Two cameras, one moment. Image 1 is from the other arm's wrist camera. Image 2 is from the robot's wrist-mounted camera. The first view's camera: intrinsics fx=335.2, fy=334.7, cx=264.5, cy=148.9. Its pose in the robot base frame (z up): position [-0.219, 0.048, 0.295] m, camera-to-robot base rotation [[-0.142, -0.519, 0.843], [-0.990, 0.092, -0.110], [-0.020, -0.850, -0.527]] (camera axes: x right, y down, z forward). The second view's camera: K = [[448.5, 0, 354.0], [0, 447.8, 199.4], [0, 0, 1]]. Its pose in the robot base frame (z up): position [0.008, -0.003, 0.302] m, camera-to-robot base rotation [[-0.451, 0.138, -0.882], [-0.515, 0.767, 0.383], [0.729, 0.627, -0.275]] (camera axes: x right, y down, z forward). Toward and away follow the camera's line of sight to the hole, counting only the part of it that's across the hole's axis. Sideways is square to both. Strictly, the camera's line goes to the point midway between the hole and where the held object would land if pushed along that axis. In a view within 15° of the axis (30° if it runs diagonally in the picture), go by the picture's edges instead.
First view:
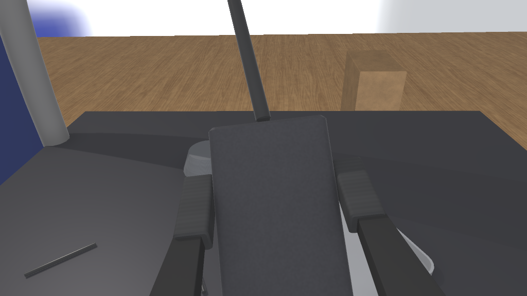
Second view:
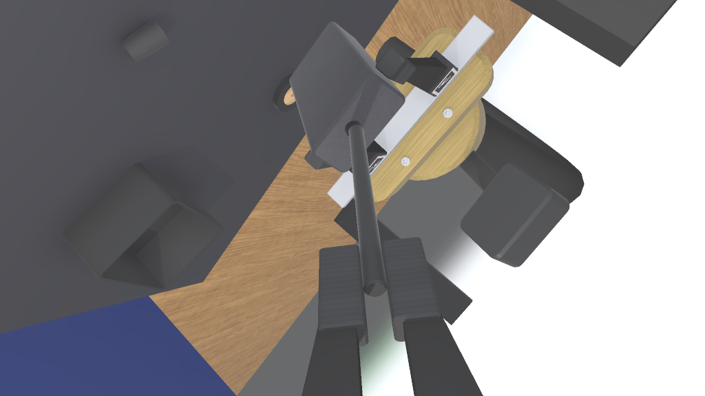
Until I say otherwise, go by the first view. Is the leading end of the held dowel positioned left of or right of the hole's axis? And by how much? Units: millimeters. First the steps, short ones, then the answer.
Leading end at (263, 120), hole at (263, 128)
Gap along the axis ≈ 2.6 mm
Pushed straight in, it lands at (264, 128)
Its miss has a component of 1.7 px right
Scale that way ≈ 3.22 px/mm
Offset = 1.7 / 3.22 = 0.5 mm
Final answer: right, 0.5 mm
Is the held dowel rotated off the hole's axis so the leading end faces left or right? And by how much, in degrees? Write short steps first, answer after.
Leading end at (263, 120)
30 mm back along its center line: (244, 42)
If it were straight, that would be at (253, 33)
The difference has a component of 10.4 px left
At about 2.98 px/mm, that's 10.4 / 2.98 = 3.5 mm
Its tail end leans asin(3.5 / 30) = 7° that way, so its leading end points right
Final answer: right, 7°
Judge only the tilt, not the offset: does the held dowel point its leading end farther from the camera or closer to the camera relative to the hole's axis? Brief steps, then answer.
Leading end at (263, 120)
30 mm back along its center line: (244, 42)
If it were straight, that would be at (253, 33)
The difference has a component of 5.9 px farther from the camera
At about 1.56 px/mm, that's 5.9 / 1.56 = 3.8 mm
Its tail end leans asin(3.8 / 30) = 7° that way, so its leading end points closer to the camera
Final answer: closer
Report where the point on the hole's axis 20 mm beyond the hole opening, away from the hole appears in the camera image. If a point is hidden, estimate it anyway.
(256, 69)
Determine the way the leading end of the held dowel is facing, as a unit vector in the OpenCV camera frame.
[0.22, 0.92, -0.32]
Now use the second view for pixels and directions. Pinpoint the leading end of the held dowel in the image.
(356, 130)
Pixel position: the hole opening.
(353, 129)
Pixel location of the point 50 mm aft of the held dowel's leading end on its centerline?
(367, 225)
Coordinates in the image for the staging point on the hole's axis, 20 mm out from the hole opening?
(368, 157)
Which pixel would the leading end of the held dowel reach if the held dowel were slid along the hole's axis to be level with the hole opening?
(354, 127)
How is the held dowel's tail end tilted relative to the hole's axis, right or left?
left
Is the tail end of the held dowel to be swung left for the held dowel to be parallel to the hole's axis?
no
